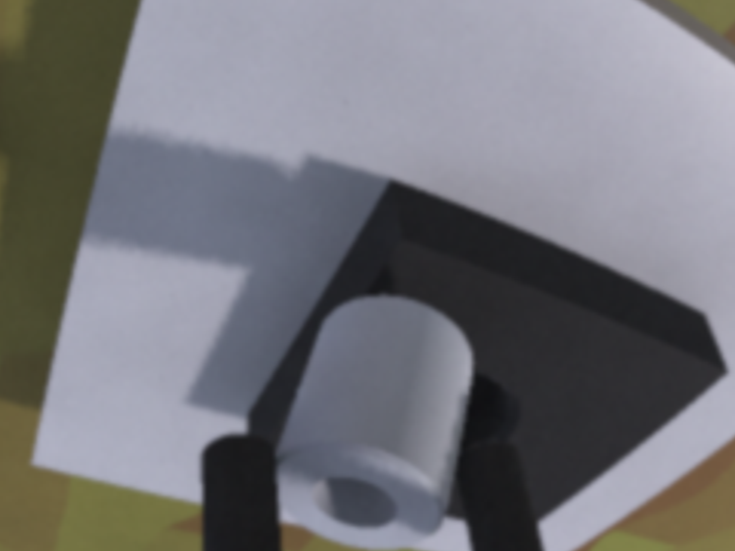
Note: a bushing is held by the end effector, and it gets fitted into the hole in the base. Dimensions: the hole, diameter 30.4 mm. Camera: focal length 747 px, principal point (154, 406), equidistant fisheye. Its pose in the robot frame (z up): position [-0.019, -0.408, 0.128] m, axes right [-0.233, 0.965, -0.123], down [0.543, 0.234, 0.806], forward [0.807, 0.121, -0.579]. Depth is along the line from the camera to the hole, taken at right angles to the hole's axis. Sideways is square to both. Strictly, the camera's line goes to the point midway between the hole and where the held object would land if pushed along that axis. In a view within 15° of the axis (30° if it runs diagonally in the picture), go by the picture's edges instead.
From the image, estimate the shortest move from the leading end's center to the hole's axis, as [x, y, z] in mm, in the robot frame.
[25.3, 25.7, 0.0]
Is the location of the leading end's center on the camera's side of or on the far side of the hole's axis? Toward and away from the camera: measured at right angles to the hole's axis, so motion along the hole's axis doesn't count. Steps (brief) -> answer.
Leading end at (394, 356), hole at (441, 422)
Gap along the axis ≈ 10.2 mm
Pushed straight in, it lands at (389, 311)
Its miss has a component of 115.5 px towards the camera
Scale that way ≈ 3.27 px/mm
Offset = 115.5 / 3.27 = 35.3 mm
Final answer: camera's side
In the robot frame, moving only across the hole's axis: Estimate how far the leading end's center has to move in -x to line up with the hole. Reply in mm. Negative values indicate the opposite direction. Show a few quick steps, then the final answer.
Move right ≈ 7.3 mm, along [-0.56, 0.83, 0.00]
Move away from the camera ≈ 35.4 mm, along [0.83, 0.56, 0.00]
x: 7.3 × -0.56 + 35.4 × 0.83 = 25.3 mm
Final answer: -25.3
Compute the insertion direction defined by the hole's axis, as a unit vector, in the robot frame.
[0.00, 0.00, -1.00]
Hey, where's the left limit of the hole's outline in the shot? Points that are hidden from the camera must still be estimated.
(370, 430)
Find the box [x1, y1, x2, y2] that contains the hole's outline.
[370, 377, 511, 461]
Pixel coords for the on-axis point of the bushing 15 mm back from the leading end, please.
(376, 426)
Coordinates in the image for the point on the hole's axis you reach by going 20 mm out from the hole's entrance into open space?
(449, 507)
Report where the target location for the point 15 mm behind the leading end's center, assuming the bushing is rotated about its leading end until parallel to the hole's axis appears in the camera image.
(401, 431)
